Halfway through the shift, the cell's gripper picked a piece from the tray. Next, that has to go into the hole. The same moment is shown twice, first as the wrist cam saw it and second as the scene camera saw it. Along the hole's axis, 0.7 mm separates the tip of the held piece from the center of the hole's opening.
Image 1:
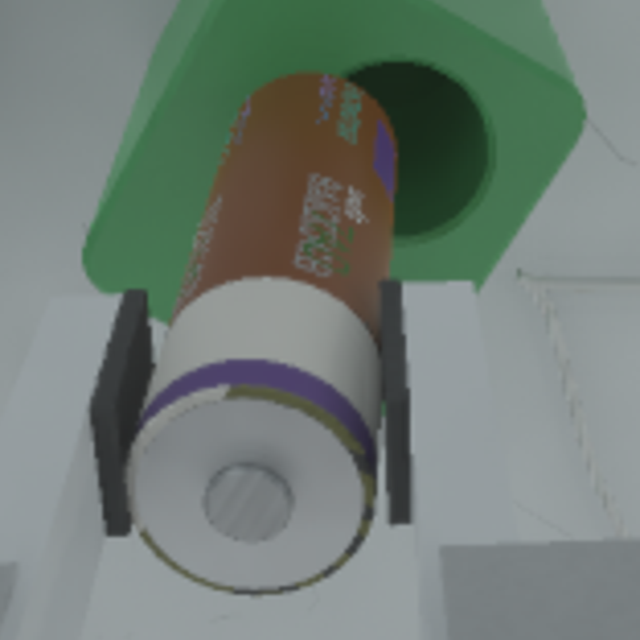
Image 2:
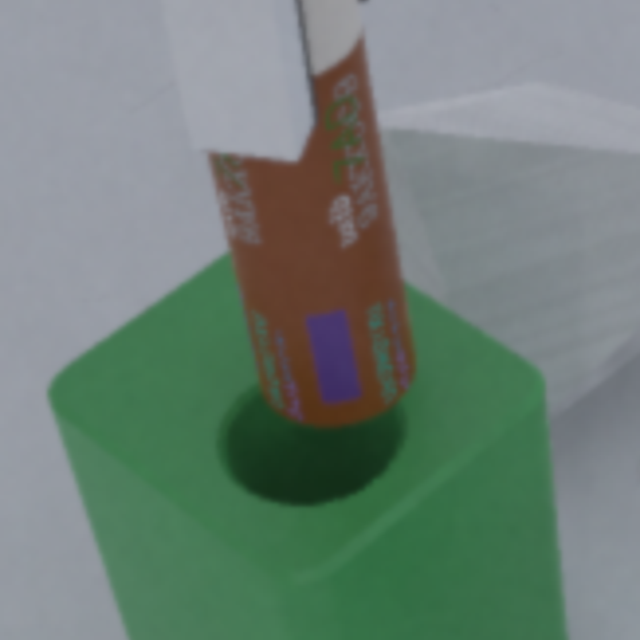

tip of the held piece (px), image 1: (312, 152)
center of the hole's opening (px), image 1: (396, 154)
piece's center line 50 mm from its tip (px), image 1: (268, 390)
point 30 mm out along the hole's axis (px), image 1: (406, 270)
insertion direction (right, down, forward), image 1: [-0.02, -0.47, 0.88]
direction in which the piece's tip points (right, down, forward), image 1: [0.03, -0.50, 0.87]
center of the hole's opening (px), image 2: (311, 433)
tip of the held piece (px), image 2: (338, 372)
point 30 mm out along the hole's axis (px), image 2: (272, 244)
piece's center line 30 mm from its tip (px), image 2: (299, 171)
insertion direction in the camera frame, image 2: [0.03, 0.67, 0.74]
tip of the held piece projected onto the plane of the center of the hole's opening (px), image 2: (339, 376)
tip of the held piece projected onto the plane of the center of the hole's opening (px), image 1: (312, 150)
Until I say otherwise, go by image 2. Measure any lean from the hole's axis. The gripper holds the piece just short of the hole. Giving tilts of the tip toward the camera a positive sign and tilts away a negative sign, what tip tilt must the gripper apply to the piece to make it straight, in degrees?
-3°
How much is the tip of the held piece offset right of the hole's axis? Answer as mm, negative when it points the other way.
4.4
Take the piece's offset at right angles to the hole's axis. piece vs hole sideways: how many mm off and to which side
4.4 mm, right
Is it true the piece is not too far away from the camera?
No
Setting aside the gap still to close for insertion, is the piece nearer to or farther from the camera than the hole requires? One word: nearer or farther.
farther
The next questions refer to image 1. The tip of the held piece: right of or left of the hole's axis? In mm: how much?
left, 9.1 mm
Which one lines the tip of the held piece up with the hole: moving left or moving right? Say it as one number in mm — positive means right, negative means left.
9.1
